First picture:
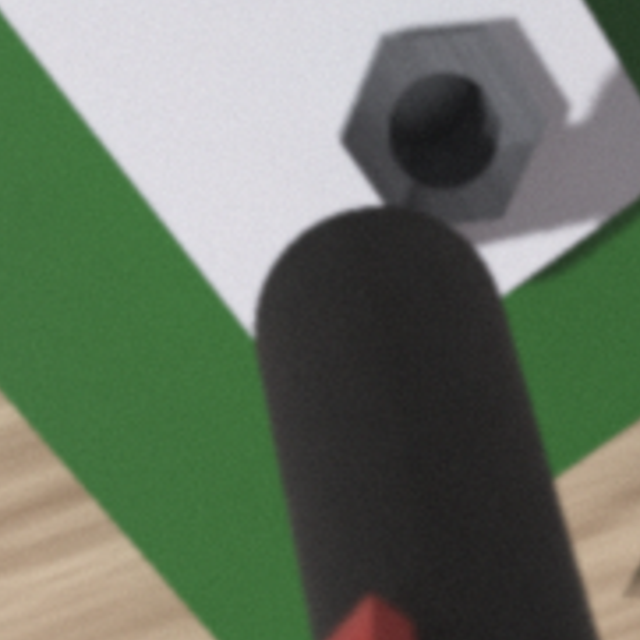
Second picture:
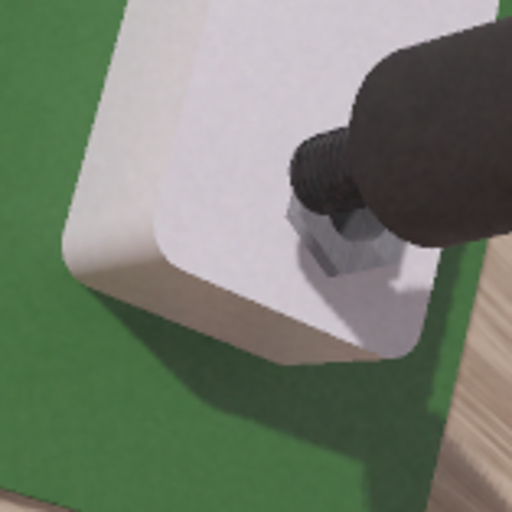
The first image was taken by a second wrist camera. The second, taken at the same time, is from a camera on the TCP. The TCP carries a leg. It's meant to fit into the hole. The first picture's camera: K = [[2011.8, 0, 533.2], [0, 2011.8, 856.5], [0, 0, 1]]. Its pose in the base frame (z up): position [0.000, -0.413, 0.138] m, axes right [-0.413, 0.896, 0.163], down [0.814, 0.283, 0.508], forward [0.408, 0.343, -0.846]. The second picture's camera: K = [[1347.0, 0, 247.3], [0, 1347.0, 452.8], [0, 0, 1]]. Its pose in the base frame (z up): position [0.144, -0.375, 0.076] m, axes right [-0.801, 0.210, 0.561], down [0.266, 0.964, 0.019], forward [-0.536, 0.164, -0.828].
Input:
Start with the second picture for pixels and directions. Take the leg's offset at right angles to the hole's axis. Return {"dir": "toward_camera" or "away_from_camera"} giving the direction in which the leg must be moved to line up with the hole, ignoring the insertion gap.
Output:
{"dir": "away_from_camera"}
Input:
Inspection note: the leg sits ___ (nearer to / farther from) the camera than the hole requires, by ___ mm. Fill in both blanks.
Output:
Nearer to, 12.6 mm
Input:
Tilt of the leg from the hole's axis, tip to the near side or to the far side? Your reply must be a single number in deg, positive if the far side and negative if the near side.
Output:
3
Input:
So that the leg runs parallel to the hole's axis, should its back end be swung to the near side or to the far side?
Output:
Far side
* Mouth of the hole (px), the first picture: [444, 131]
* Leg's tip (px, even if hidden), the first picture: [363, 260]
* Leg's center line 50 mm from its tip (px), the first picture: [411, 459]
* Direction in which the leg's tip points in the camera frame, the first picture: [-0.14, -0.54, 0.83]
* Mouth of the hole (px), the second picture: [359, 203]
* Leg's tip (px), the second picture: [320, 175]
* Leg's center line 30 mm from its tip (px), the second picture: [485, 133]
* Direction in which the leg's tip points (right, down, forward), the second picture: [-0.52, -0.03, 0.85]
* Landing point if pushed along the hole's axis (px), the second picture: [277, 186]
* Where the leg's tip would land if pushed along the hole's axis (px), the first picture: [354, 237]
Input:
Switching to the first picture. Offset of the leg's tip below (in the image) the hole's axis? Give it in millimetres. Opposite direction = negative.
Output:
9.7
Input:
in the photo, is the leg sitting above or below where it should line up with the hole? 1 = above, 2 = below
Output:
2
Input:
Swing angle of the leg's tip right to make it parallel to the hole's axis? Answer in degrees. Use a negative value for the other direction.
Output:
-1
